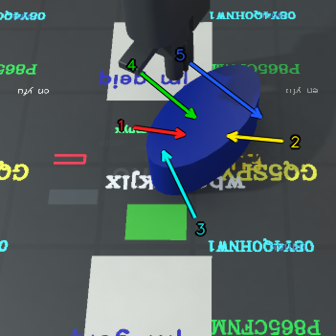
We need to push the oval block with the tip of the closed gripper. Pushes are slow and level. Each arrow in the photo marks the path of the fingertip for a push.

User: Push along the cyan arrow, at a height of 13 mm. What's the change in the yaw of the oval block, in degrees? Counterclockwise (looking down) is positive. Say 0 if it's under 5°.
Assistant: -32

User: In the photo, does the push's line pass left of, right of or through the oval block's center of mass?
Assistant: Left of it

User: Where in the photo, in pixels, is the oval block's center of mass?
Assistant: (205, 129)

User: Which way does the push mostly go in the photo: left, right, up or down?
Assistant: up

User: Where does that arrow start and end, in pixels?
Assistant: From (194, 217) to (163, 151)
